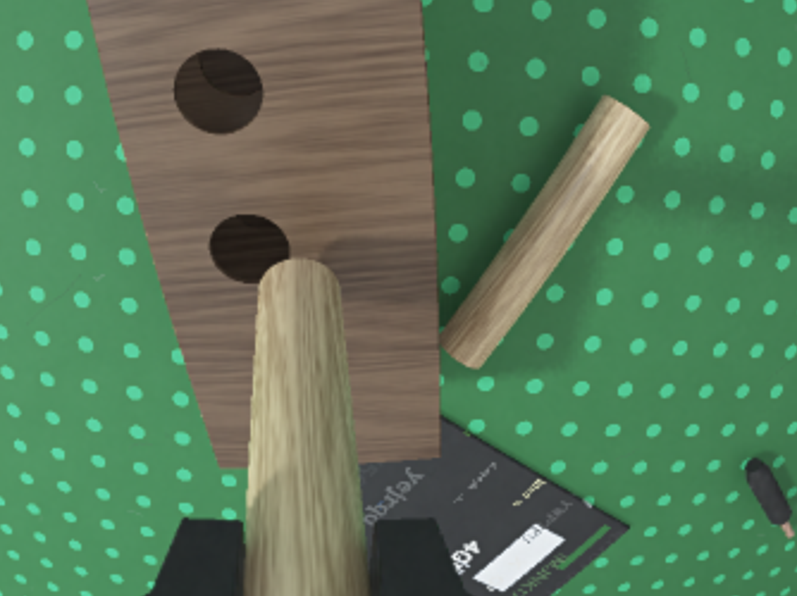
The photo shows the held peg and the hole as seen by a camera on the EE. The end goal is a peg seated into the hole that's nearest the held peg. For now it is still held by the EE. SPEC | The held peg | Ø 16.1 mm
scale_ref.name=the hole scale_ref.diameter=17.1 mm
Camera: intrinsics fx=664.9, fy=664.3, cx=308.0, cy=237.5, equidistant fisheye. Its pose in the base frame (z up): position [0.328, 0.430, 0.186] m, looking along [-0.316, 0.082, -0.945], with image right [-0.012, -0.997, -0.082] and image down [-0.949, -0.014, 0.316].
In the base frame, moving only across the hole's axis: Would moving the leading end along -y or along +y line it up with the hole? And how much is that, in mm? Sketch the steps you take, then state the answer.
Move right ≈ -11.5 mm, along [-0.20, -0.98, -0.06]
Move farther from the camera ≈ -1.7 mm, along [-0.96, 0.21, -0.20]
y: -11.5 × -0.98 + -1.7 × 0.21 = 10.9 mm
Answer: +y, 10.9 mm
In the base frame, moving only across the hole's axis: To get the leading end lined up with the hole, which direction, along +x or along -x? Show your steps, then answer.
Move right ≈ -11.5 mm, along [-0.20, -0.98, -0.06]
Move farther from the camera ≈ -1.7 mm, along [-0.96, 0.21, -0.20]
x: -11.5 × -0.2 + -1.7 × -0.96 = 3.9 mm
Answer: +x
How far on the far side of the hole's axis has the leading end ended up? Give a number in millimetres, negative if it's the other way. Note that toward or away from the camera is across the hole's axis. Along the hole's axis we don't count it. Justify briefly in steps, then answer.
Leading end at (299, 292), hole at (249, 250)
Gap along the axis ≈ 9.4 mm
Pushed straight in, it lands at (302, 266)
Its miss has a component of 6.7 px farther from the camera
Scale that way ≈ 4.03 px/mm
Offset = 6.7 / 4.03 = 1.7 mm
Answer: 1.7
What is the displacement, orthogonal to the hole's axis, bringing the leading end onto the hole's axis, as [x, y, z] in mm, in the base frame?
[3.9, 10.9, 1.1]
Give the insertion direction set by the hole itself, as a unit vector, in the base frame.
[0.21, 0.02, -0.98]
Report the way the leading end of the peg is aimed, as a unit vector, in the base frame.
[0.23, 0.10, -0.97]
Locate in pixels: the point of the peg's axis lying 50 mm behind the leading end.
(304, 500)
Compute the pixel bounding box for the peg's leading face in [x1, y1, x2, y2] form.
[258, 258, 339, 324]
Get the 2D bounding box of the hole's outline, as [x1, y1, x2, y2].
[209, 214, 290, 283]
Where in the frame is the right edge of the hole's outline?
(289, 257)
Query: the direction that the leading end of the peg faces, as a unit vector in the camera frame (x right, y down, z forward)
[-0.03, -0.52, 0.85]
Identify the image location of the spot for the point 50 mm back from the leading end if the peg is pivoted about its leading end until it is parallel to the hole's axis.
(275, 495)
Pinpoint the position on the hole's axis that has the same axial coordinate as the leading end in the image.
(243, 275)
